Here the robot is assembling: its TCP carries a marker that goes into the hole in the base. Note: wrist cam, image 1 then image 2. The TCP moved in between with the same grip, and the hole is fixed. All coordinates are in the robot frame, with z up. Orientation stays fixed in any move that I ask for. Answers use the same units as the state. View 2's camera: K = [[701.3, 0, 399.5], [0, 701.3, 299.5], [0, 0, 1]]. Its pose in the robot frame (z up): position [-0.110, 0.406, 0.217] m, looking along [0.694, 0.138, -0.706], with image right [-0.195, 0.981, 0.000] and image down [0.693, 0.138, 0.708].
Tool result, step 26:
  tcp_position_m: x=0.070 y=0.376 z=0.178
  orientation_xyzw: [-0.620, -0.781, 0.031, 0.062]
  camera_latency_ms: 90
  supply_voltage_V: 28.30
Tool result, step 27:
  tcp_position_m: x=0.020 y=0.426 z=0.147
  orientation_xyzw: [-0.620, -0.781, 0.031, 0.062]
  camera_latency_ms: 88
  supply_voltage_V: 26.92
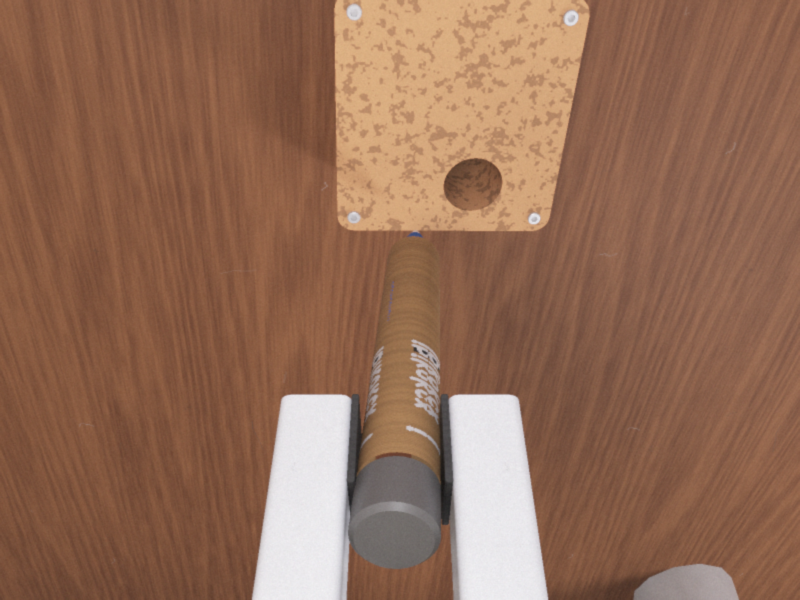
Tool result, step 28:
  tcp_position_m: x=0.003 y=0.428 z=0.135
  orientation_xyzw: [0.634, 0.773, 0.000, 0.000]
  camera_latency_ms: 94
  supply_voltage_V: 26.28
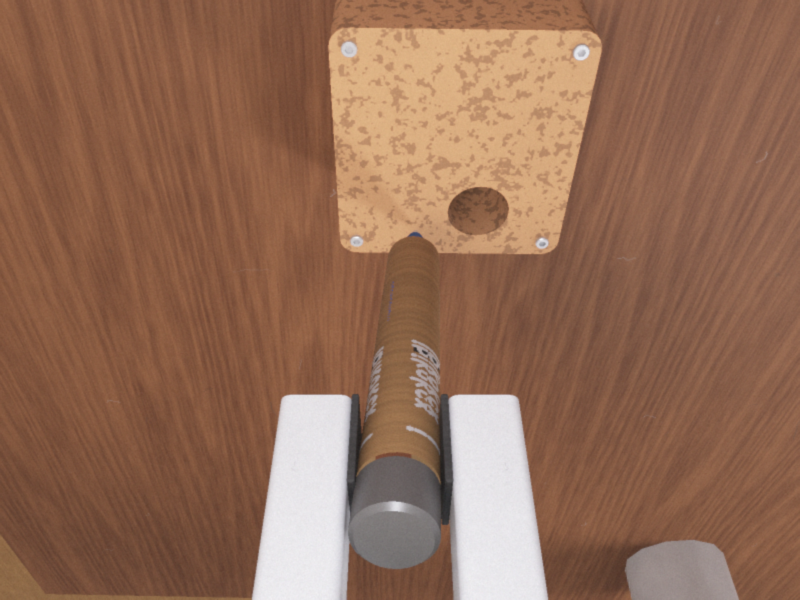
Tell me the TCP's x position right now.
0.003 m
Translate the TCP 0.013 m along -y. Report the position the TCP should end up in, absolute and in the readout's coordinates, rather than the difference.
x=0.003 y=0.415 z=0.135
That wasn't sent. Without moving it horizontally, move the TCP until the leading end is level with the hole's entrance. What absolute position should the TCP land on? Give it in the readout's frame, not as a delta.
x=0.003 y=0.428 z=0.132
